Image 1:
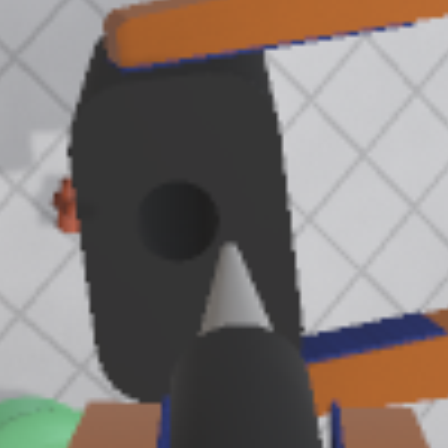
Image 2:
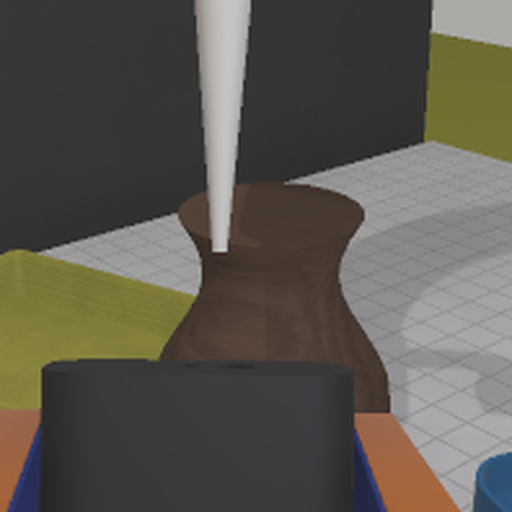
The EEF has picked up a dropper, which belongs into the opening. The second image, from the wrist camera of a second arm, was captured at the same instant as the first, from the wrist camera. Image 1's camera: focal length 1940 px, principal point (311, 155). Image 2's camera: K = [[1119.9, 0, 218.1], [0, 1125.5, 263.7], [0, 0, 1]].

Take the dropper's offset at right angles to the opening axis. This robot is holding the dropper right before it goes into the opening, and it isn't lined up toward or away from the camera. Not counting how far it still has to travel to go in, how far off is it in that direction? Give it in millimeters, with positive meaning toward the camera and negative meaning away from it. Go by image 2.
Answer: +6.5 mm
